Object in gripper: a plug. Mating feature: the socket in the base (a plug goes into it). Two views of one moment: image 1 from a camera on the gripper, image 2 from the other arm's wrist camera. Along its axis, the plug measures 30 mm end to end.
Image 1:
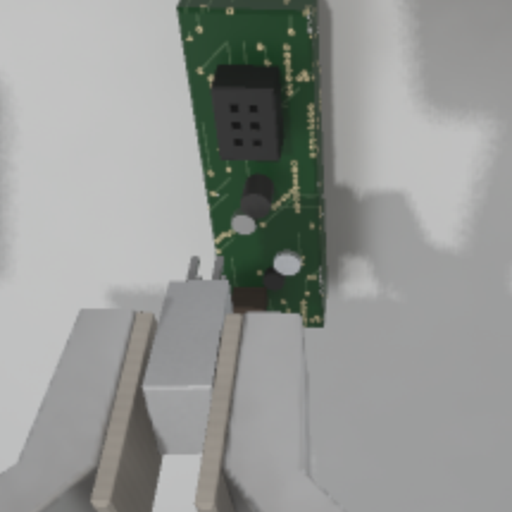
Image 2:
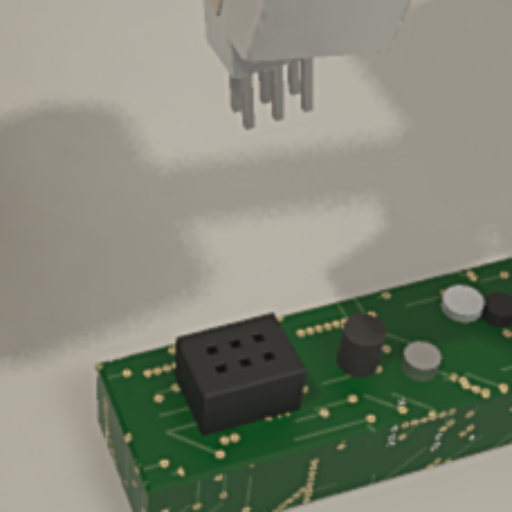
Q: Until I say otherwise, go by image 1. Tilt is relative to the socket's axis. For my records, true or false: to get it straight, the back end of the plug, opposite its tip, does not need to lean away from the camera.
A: False
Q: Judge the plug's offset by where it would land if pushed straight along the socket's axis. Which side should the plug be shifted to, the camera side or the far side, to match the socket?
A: The camera side, 0.7 mm.
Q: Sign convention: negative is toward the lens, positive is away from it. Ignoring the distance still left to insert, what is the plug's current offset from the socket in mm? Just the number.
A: 0.7
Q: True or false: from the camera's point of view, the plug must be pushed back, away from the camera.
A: False
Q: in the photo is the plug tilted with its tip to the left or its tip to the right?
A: left
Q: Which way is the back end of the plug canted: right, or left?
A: It's canted right.
